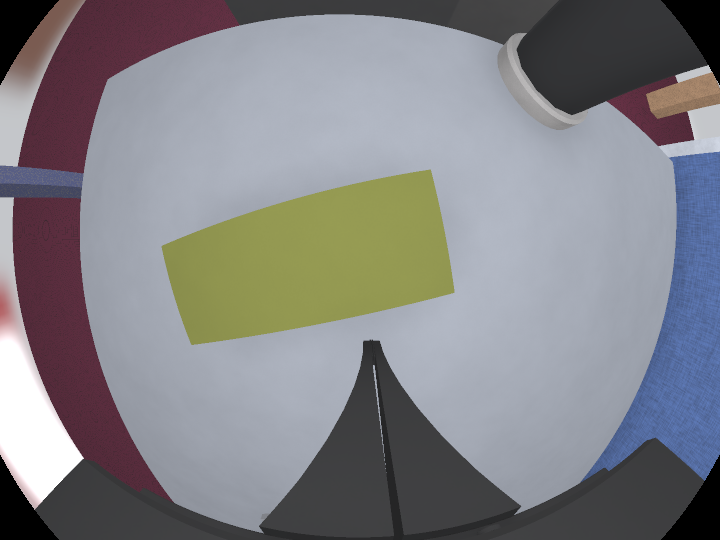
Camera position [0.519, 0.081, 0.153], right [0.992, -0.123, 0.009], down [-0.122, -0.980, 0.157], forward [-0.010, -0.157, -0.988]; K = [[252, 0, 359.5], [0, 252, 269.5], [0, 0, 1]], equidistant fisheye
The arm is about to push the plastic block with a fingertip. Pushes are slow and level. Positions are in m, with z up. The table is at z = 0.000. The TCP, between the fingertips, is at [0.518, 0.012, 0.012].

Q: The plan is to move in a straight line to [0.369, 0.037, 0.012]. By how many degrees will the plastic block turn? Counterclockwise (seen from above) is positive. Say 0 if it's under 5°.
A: 0

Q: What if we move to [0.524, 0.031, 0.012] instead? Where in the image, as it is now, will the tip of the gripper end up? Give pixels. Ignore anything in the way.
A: [376, 314]

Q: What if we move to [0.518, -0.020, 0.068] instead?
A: [383, 448]
